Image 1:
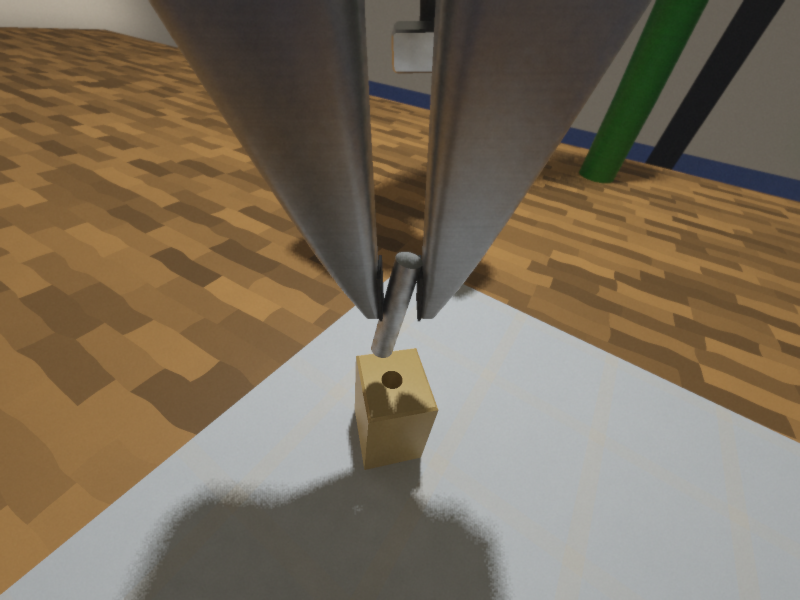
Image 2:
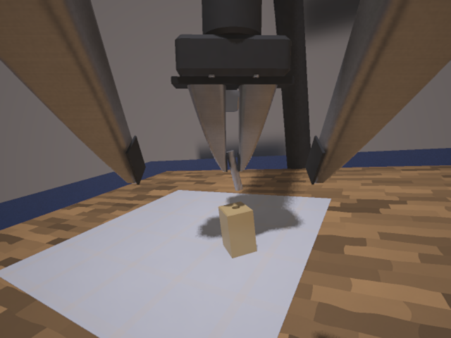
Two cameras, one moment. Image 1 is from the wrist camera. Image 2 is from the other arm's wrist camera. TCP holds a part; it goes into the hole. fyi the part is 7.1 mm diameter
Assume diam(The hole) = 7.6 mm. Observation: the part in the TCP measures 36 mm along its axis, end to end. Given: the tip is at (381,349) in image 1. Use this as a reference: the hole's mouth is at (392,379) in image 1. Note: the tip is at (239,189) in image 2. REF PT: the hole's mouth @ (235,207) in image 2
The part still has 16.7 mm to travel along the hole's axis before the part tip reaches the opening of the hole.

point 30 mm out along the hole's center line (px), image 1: (401,321)
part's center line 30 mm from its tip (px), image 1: (403,277)
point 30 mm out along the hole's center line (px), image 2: (232,175)
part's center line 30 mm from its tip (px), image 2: (231,157)
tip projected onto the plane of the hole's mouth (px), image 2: (241,206)
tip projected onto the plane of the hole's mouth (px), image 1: (378,378)

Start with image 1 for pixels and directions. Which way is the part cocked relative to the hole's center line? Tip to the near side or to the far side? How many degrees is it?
near side, 1°

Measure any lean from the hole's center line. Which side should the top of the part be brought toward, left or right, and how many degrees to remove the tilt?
Left, 7°

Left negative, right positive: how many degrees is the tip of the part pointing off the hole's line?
-7°
